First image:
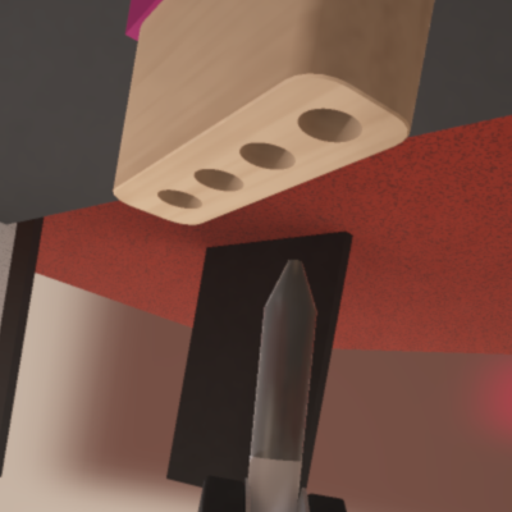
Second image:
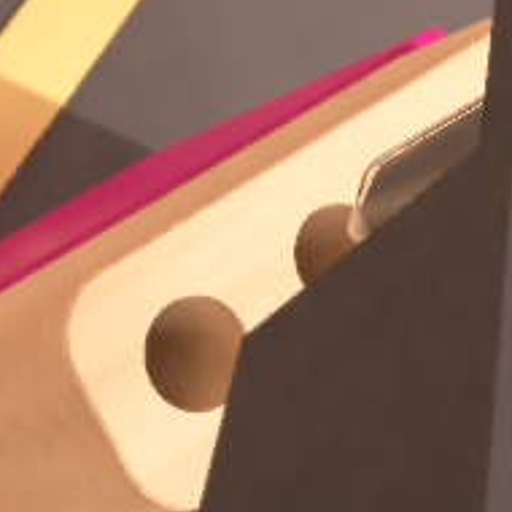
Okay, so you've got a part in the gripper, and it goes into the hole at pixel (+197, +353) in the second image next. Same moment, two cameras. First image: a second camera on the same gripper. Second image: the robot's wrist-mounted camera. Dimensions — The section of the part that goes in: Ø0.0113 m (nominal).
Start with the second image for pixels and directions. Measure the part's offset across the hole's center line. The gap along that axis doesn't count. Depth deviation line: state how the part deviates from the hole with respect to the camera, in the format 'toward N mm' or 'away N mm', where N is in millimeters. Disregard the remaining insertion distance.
away 8.9 mm
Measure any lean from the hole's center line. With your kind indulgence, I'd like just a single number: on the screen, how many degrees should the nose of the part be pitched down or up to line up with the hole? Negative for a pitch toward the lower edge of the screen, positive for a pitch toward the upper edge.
+6°
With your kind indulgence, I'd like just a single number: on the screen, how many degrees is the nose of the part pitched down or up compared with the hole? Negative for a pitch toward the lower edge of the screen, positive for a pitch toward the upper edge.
-6°
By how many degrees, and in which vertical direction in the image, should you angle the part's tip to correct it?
6° up
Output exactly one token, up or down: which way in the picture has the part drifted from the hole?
up
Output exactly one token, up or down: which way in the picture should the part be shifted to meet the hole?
down
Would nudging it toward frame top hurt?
Yes
